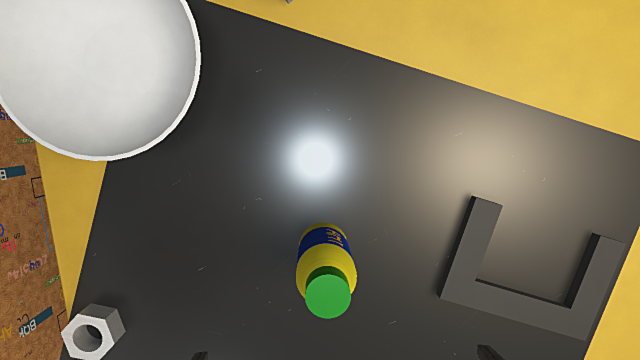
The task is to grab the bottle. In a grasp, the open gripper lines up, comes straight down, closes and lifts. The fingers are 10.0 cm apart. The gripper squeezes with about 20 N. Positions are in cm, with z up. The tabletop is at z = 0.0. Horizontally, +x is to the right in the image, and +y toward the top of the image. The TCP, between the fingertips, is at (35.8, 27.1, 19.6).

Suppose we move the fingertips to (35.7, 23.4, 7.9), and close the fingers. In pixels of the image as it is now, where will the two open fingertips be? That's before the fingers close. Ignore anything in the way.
(253, 308) and (402, 305)

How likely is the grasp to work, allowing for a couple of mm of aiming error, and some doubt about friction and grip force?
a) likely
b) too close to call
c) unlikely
c
